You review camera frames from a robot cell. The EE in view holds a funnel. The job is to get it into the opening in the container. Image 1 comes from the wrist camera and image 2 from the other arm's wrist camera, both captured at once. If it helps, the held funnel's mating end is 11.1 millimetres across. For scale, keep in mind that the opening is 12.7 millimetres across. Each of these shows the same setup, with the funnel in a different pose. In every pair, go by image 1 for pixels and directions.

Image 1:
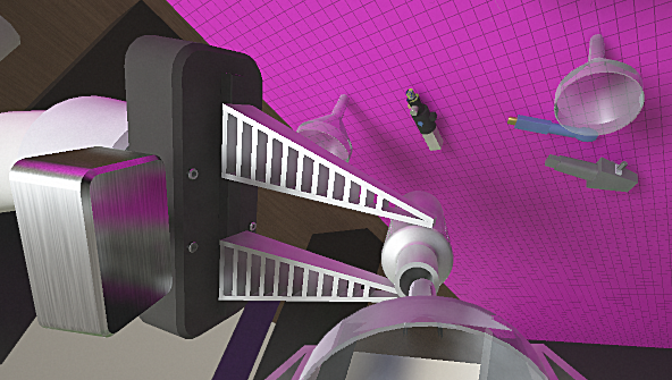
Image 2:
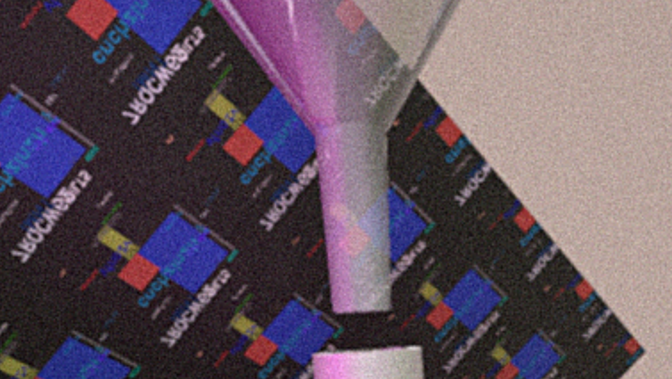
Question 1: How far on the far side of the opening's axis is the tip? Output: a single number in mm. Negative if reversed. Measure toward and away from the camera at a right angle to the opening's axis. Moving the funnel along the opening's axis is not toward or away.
0.0

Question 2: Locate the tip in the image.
(422, 290)

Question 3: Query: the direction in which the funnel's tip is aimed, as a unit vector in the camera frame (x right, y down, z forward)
[0.01, -0.27, 0.96]

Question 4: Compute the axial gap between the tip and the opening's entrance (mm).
6.2 mm

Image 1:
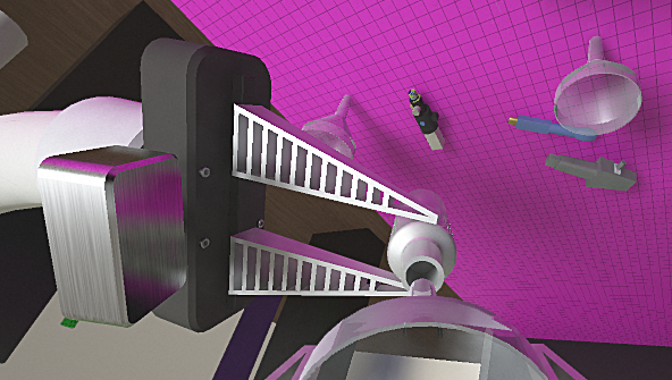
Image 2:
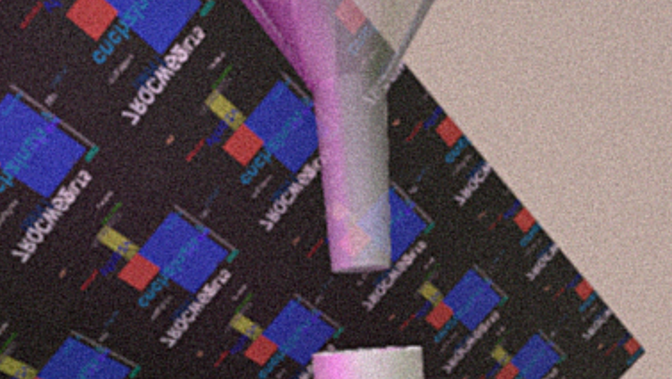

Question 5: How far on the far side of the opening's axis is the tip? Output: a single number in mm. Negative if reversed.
0.0

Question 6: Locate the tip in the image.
(422, 290)

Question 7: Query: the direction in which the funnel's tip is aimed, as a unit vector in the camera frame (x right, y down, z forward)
[0.01, -0.27, 0.96]

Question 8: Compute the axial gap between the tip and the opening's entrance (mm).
12.6 mm

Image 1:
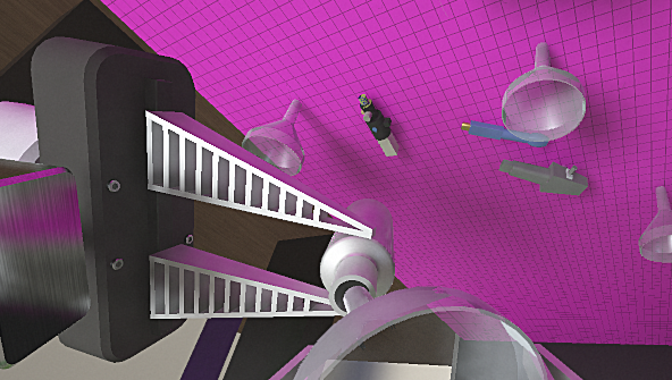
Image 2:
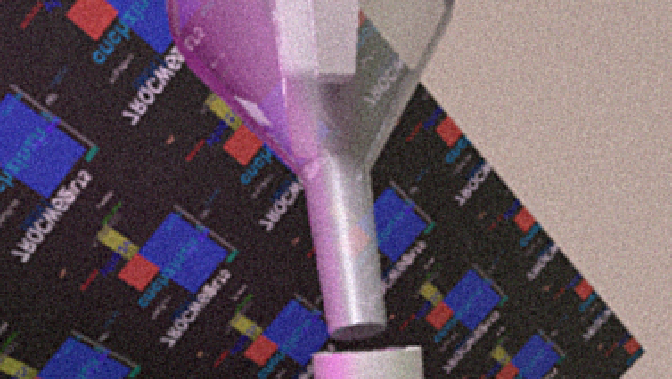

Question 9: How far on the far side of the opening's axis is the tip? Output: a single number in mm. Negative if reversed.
-1.2

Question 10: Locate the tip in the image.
(356, 298)

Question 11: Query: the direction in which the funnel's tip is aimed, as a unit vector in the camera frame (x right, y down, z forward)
[-0.34, -0.22, 0.92]

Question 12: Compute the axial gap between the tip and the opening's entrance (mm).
3.1 mm

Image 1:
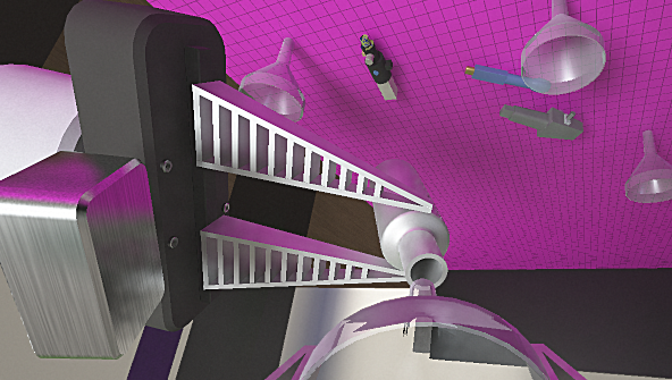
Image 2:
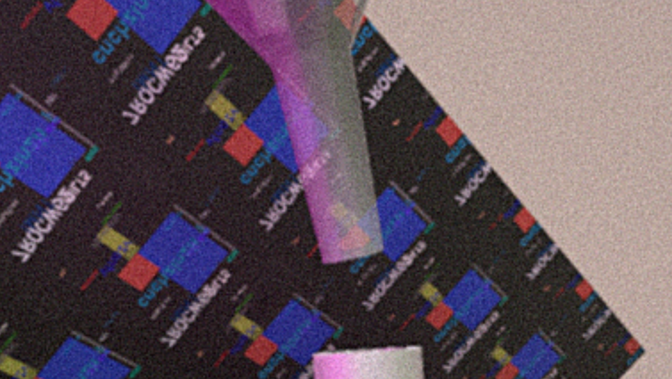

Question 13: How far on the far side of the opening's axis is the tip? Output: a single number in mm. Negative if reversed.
-2.9

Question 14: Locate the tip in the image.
(422, 290)

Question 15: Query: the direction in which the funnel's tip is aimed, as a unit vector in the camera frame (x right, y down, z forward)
[0.01, -0.27, 0.96]

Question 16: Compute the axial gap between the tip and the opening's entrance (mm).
14.1 mm

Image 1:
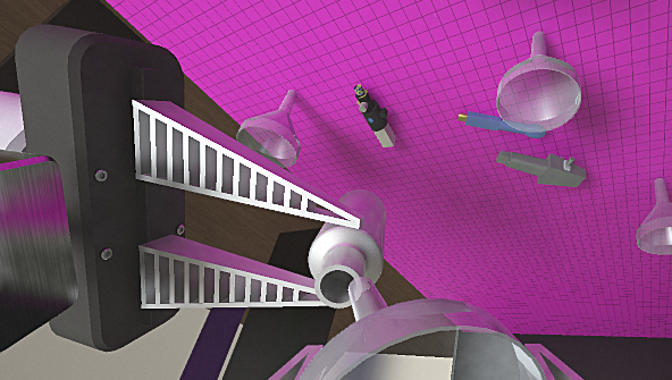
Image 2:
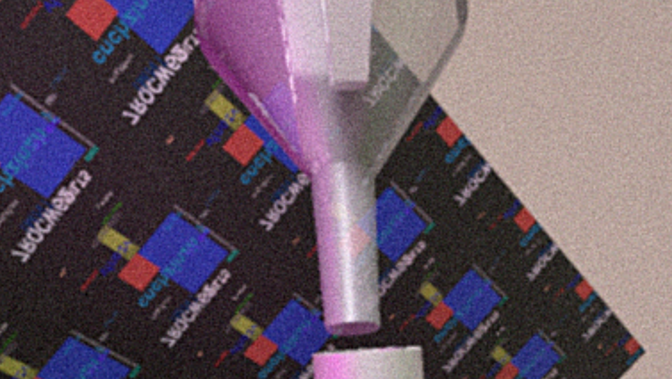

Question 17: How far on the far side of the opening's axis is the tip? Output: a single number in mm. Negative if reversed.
-2.8

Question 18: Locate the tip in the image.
(361, 288)

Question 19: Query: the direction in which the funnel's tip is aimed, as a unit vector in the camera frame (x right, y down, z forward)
[-0.31, -0.30, 0.90]

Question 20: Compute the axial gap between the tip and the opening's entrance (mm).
3.6 mm
